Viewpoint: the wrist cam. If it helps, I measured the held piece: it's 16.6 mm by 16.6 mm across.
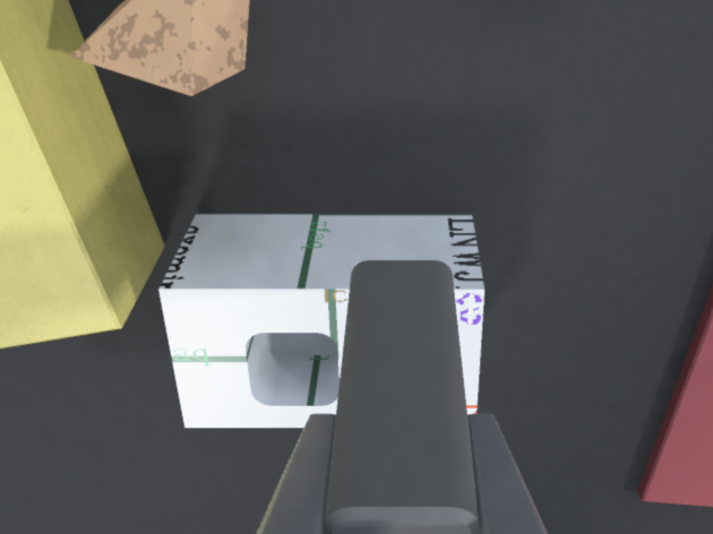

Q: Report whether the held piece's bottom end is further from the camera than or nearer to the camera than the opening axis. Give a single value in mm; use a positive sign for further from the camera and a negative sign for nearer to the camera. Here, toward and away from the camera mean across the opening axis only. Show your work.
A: Tip at (401, 301), opening at (293, 370)
Gap along the axis ≈ 21.4 mm
Pushed straight in, it lands at (401, 243)
Its miss has a component of 138.2 px nearer to the camera
Scale that way ≈ 4.28 px/mm
Offset = 138.2 / 4.28 = 32.3 mm
Answer: -32.3
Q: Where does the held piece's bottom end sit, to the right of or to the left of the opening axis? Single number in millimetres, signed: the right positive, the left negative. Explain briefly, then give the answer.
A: Tip at (401, 301), opening at (293, 370)
Gap along the axis ≈ 21.4 mm
Pushed straight in, it lands at (401, 243)
Its miss has a component of 93.4 px to the right
Scale that way ≈ 5.05 px/mm
Offset = 93.4 / 5.05 = 18.5 mm
Answer: +18.5
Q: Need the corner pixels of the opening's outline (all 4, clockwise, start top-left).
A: (243, 332), (336, 332), (340, 406), (252, 406)
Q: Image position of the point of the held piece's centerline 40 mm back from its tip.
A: (401, 465)
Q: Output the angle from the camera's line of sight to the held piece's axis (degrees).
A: 31°
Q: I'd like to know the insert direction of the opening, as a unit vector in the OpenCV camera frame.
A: [0.00, -0.55, 0.83]
